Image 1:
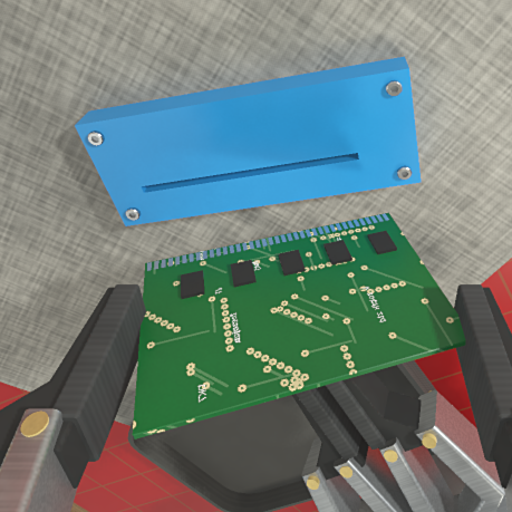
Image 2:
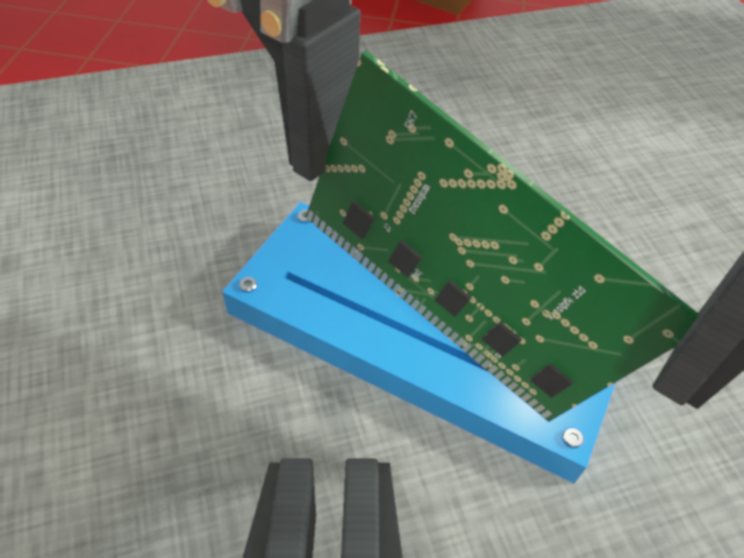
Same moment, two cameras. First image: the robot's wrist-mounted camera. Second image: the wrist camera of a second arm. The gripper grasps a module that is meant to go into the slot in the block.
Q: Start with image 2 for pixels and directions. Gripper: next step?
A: Tilt the module's rear end 15° left and 6° farther from the camera, pivoting on its leading end. Roll it 8° counterclockwise, as seen from its rear end. Shift the module 6 mm left and 12 mm farther from the camera. Then push it straight in.

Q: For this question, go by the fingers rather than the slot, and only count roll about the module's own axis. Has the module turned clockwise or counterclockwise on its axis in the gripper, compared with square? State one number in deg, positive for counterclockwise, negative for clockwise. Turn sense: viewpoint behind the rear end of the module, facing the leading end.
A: 2
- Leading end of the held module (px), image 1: [274, 237]
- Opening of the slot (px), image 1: [248, 173]
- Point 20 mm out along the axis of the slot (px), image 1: [238, 207]
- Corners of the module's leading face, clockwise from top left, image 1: [151, 261], [383, 213], [383, 217], [152, 265]
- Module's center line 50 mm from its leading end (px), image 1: [313, 370]
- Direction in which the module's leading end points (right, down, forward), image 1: [-0.28, -0.45, 0.85]
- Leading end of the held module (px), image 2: [424, 315]
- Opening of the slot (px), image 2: [400, 327]
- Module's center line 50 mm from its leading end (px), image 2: [519, 195]
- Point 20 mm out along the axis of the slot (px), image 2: [406, 284]
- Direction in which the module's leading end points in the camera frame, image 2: [-0.28, 0.48, 0.83]
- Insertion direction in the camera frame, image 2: [-0.04, 0.62, 0.78]
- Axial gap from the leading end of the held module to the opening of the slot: 25 mm
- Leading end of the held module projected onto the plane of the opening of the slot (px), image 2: [415, 367]
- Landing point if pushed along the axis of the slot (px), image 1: [281, 192]
